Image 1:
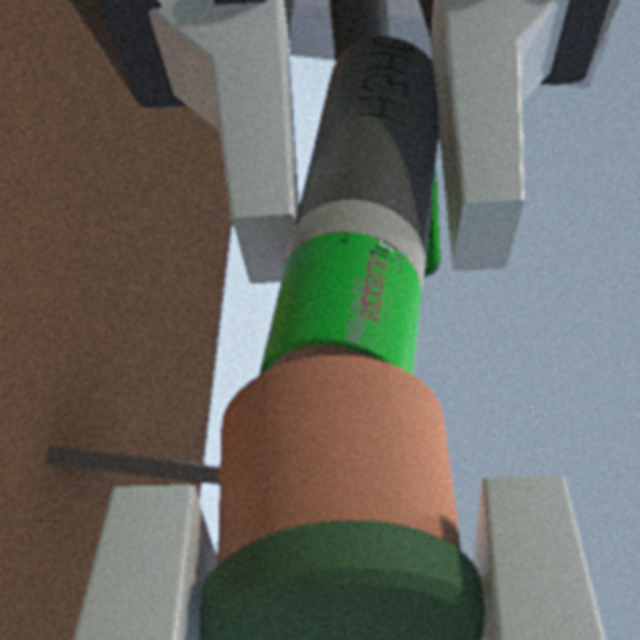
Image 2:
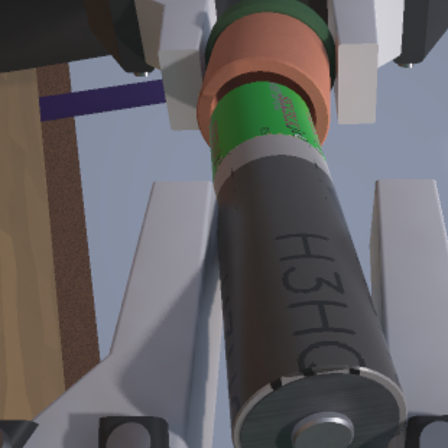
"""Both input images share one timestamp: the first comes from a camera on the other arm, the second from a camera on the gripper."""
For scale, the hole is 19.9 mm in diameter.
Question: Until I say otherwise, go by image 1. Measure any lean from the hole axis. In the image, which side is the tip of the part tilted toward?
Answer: Left
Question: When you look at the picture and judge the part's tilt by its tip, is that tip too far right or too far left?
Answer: The tip is too far left.
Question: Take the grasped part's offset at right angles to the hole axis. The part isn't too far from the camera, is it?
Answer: Yes, it is.
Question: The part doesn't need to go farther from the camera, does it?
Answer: No, it doesn't.
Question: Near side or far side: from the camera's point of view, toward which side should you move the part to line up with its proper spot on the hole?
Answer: Near side
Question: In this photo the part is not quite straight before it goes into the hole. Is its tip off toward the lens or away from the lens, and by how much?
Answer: Toward the lens, 2°
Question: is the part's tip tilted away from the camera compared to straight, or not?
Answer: no
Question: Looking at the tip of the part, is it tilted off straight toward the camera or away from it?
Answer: Toward
